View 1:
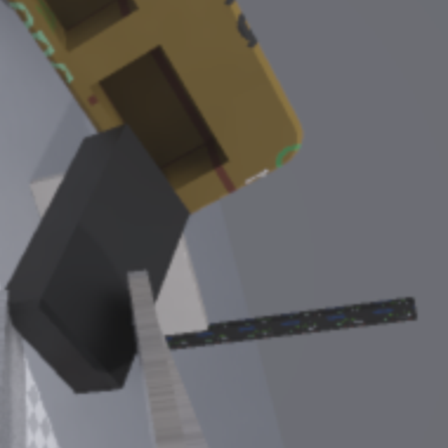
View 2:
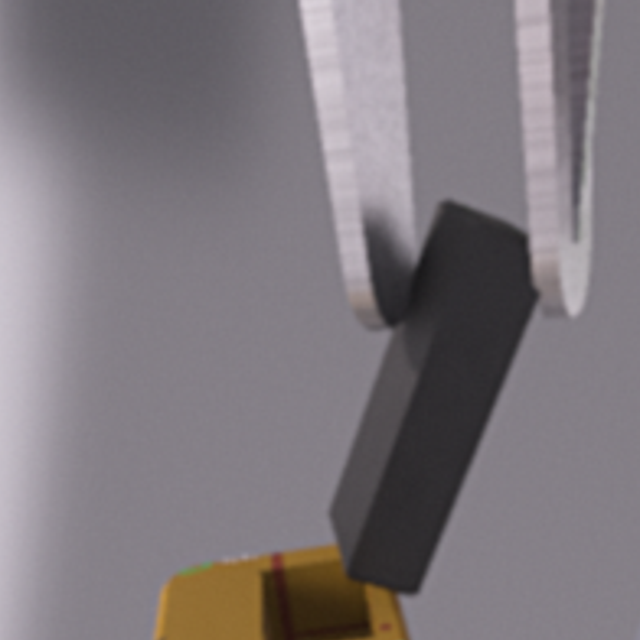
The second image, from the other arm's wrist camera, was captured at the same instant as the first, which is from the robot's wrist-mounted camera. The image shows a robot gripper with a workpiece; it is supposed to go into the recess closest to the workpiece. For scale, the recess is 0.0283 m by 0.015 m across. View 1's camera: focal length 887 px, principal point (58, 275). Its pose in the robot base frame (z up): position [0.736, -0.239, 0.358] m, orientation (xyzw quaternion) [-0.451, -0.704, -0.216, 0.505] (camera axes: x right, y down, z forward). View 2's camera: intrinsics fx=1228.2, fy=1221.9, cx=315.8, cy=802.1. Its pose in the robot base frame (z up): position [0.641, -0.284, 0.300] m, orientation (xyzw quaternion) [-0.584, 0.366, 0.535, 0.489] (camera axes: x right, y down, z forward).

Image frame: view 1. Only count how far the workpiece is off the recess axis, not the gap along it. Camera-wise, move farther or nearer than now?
Nearer
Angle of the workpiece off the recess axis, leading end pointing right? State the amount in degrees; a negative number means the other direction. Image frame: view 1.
25
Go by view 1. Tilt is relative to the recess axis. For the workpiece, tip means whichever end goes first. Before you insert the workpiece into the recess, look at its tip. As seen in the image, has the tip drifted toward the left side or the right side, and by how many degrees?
The right side, 25 degrees
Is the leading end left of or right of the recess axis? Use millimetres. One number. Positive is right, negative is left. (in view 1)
-6.1
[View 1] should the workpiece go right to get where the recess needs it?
yes
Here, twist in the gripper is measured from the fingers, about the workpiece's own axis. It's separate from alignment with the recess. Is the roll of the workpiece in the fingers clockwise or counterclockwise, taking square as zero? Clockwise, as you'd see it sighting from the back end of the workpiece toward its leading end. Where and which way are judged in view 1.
counterclockwise
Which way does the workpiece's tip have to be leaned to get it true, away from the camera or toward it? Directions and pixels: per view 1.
Away
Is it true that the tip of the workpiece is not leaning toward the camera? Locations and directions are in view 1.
No
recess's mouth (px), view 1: (161, 125)
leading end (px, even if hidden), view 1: (139, 172)
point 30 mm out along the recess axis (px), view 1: (183, 206)
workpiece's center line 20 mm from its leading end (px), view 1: (106, 246)
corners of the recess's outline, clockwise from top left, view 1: (88, 87), (160, 44), (229, 161), (162, 197)
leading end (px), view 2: (368, 558)
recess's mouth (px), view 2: (316, 601)
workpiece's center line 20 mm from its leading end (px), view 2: (421, 418)
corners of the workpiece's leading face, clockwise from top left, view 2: (332, 522), (385, 539), (408, 596), (349, 579)
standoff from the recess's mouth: 3.1 mm
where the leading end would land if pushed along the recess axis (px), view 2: (371, 578)
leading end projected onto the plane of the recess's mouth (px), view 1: (137, 164)
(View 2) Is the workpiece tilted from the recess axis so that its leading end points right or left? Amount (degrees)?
27 degrees left
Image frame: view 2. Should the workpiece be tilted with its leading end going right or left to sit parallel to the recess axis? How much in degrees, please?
27 degrees right
